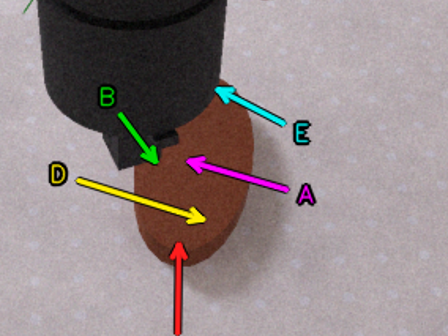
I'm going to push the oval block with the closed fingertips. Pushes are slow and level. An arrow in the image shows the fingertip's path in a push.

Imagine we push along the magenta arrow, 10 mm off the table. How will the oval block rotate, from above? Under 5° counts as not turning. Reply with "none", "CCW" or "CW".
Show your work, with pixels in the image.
The push goes from (286, 189) to (189, 161).
In the image, it goes mostly left.
The center of mass is at (194, 165).
The push's line passes through the center of mass.
Pushing left, through the center of mass, slides it with almost no turn.
Answer: none
